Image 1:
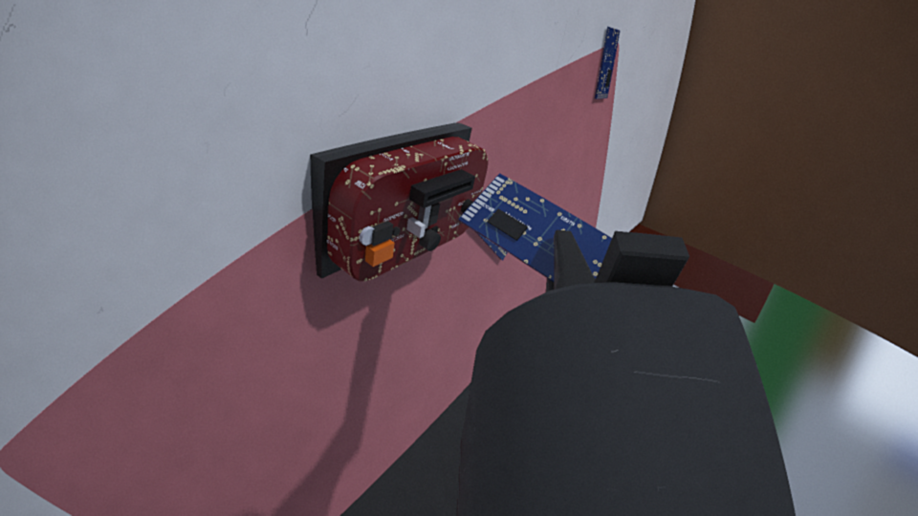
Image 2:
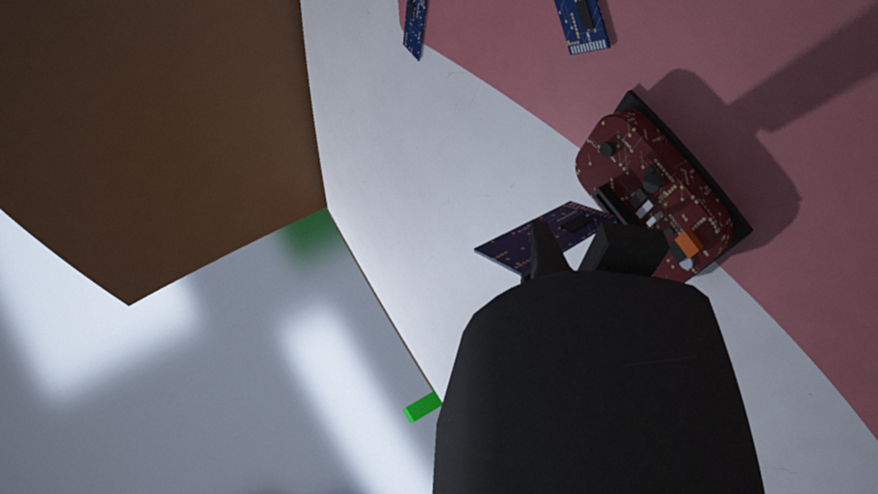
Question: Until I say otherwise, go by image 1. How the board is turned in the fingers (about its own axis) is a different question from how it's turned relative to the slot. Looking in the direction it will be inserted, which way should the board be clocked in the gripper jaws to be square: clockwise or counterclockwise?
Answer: Clockwise
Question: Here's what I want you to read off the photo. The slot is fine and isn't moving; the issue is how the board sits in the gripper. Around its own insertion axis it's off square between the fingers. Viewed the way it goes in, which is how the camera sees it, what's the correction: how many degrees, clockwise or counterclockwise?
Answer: 23 degrees clockwise
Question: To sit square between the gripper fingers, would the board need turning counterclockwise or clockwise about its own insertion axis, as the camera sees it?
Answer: Clockwise
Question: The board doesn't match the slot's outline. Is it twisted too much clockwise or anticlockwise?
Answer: anticlockwise
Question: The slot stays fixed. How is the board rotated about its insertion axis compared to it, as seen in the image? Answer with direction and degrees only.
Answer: counterclockwise 37 degrees
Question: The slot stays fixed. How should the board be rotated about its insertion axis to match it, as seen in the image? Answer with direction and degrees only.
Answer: clockwise 37 degrees
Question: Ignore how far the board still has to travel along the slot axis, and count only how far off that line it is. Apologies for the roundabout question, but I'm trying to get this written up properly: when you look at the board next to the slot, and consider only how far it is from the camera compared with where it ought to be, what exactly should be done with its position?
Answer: Move it closer to the camera
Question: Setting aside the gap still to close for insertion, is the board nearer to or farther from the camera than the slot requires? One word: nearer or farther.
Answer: farther
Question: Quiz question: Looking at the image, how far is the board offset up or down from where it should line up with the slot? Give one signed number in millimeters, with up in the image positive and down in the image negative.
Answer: +3.3 mm
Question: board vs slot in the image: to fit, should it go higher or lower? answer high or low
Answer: low
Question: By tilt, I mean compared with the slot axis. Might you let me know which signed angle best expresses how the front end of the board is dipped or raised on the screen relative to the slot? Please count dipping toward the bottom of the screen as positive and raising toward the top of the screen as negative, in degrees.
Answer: -2°
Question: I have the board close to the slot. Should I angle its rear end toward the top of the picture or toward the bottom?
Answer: Top
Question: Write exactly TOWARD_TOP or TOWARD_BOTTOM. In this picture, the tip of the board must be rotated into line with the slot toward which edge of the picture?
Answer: TOWARD_BOTTOM
